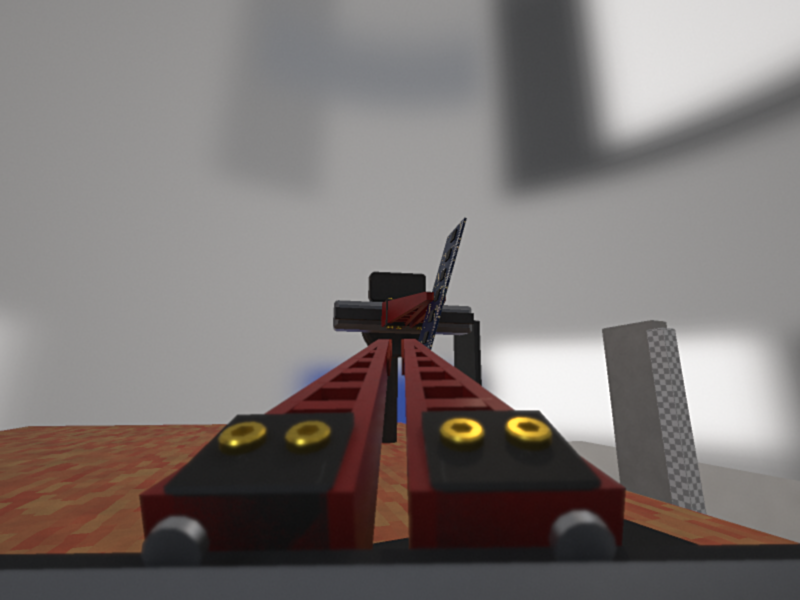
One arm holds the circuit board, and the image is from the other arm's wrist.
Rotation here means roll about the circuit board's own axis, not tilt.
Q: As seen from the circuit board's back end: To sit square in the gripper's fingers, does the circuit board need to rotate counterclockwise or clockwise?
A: clockwise

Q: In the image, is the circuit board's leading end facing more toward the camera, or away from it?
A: toward
